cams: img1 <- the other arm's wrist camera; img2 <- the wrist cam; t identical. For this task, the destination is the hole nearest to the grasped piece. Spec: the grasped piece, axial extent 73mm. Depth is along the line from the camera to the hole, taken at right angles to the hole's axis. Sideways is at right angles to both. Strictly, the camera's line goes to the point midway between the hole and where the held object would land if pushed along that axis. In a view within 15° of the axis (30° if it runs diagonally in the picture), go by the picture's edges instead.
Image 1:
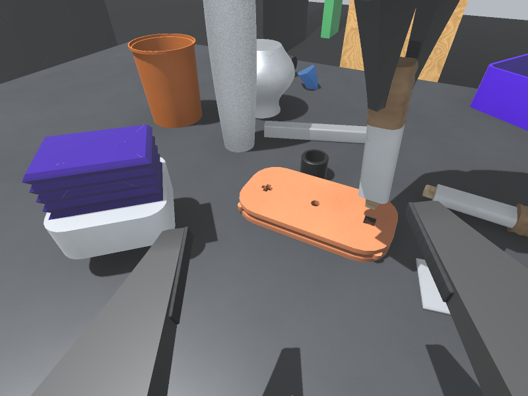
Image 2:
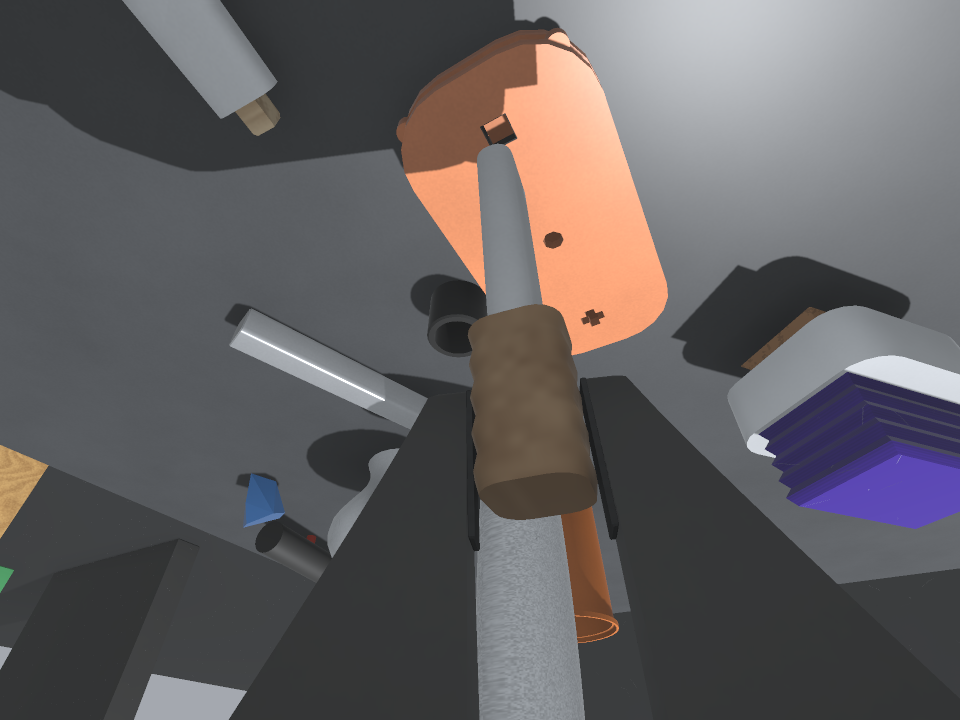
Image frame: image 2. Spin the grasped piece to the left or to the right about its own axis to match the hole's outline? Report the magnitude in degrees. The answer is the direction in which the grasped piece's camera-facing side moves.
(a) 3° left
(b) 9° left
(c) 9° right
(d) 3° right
b
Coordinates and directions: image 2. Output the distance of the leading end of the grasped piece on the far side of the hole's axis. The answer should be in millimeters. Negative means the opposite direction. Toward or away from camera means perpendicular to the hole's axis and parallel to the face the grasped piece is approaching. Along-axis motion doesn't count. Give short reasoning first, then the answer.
Image 2: tip at [499, 161], hole at [498, 132]
Image 1: tip at [371, 205], hole at [369, 220]
Let g be the gap along the axis, d the offset away from image 2's camera, and s the offset to the right in image 2
s ≈ -0.1 mm
In image 2 it looks 5.5 mm out along the axis: 0.4 g + 0.92 d = 5.5
In image 1 it looks 7.9 mm out along the axis: 0.73 g + 0.28 d - 0.62 s = 7.9
Solving: g = 10.1 mm, d = 1.6 mm
=> +1.6
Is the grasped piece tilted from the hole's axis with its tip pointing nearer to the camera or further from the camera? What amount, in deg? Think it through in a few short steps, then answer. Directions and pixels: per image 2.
Tip at [499, 161]
50 mm back along its center line: [521, 348]
If it were straight, that would be at [507, 328]
The difference has a component of 22.1 px further from the camera
At about 4.73 px/mm, that's 22.1 / 4.73 = 4.7 mm
Its tail end leans asin(4.7 / 50) = 5° that way, so its tip points nearer to the camera
=> 5° nearer
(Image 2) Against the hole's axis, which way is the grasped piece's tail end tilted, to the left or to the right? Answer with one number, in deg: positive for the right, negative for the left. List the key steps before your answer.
Tip at [499, 161]
50 mm back along its center line: [521, 348]
If it were straight, that would be at [507, 328]
The difference has a component of 13.8 px to the right
At about 6.82 px/mm, that's 13.8 / 6.82 = 2.0 mm
Its tail end leans asin(2.0 / 50) = 2° that way, so its tip points to the left
=> +2
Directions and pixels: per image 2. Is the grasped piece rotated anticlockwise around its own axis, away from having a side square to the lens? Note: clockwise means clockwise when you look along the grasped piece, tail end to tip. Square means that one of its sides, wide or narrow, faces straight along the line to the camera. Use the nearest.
Yes
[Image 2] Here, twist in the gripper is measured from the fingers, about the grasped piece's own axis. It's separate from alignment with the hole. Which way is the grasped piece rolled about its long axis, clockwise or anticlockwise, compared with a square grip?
Anticlockwise
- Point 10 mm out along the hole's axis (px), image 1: [374, 207]
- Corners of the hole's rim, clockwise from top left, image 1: [365, 215], [376, 219], [373, 225], [363, 222]
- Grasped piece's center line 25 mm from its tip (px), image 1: [378, 166]
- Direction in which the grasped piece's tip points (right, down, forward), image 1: [0.09, 0.77, 0.63]
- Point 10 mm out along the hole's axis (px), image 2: [499, 153]
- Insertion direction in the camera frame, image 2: [0.00, -0.75, 0.66]
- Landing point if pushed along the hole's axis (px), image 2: [498, 139]
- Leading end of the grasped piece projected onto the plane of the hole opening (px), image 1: [367, 219]
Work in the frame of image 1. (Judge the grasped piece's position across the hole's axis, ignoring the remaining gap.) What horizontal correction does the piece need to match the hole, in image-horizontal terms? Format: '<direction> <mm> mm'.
right 1.4 mm
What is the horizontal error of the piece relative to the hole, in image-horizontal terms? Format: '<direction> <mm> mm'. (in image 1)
left 1.4 mm
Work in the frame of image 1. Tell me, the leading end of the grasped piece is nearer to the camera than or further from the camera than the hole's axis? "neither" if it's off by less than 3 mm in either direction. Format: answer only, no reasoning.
neither
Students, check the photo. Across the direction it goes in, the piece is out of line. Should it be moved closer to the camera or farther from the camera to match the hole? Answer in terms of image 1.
Closer
